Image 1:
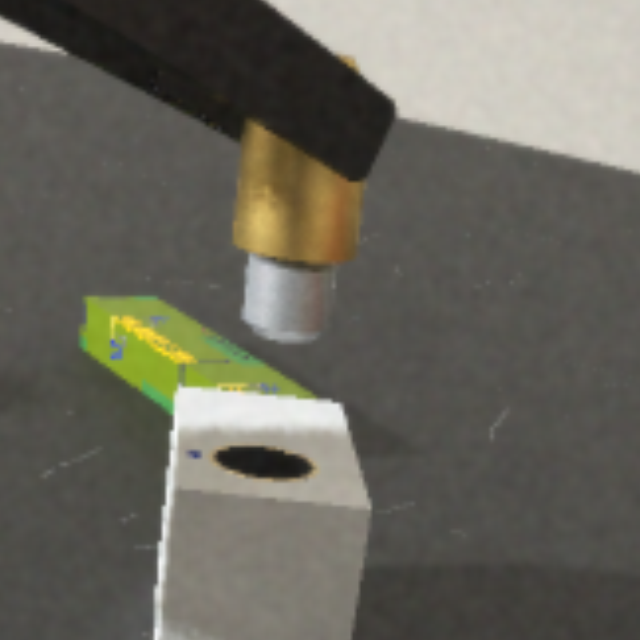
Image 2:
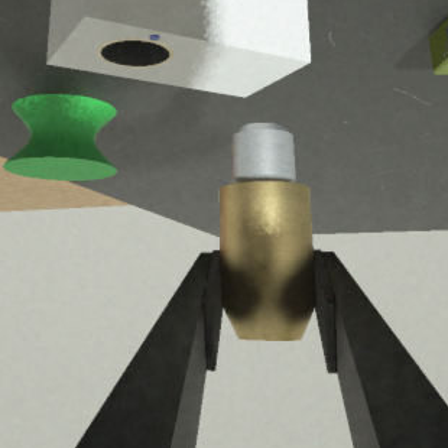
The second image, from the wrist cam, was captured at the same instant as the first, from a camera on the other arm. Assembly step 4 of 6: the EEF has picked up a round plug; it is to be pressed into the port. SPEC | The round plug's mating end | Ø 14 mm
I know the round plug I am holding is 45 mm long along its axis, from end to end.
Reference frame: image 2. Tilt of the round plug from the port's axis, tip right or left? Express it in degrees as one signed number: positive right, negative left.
0
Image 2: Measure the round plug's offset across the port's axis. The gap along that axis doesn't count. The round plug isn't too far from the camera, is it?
Yes, it is.
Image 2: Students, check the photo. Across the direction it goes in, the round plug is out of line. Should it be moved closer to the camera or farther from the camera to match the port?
Closer
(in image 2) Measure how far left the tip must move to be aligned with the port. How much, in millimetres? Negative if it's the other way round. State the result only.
27.4
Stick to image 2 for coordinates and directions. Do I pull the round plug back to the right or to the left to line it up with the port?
left
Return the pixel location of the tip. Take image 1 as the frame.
(284, 334)
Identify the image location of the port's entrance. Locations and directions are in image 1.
(263, 462)
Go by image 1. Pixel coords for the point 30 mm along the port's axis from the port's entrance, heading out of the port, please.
(287, 256)
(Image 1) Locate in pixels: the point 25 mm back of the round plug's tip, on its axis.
(301, 179)
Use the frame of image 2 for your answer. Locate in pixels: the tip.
(261, 128)
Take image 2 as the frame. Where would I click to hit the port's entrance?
(135, 53)
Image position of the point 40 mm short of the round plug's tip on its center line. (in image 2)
(268, 314)
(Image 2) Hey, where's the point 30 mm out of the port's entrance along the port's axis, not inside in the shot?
(130, 198)
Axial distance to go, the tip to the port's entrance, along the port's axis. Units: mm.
10.9 mm
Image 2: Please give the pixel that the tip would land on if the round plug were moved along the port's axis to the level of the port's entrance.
(259, 83)
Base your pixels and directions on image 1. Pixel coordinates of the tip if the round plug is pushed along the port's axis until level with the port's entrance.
(277, 400)
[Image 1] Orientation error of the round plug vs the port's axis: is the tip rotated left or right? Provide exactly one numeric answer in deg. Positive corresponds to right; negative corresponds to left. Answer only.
0
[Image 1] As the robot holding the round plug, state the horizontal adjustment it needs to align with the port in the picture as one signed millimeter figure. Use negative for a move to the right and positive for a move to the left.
+0.9 mm
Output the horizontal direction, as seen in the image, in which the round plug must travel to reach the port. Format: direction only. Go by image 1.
left
